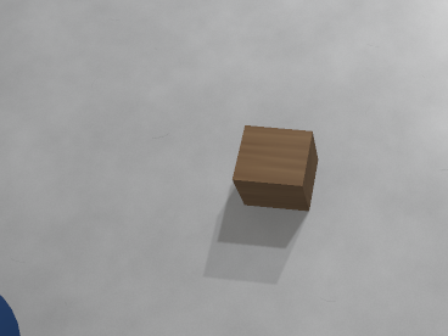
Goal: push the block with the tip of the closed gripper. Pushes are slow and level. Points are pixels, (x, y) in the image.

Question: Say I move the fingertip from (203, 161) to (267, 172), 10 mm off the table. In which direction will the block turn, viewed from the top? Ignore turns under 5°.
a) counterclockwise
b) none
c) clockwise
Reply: b
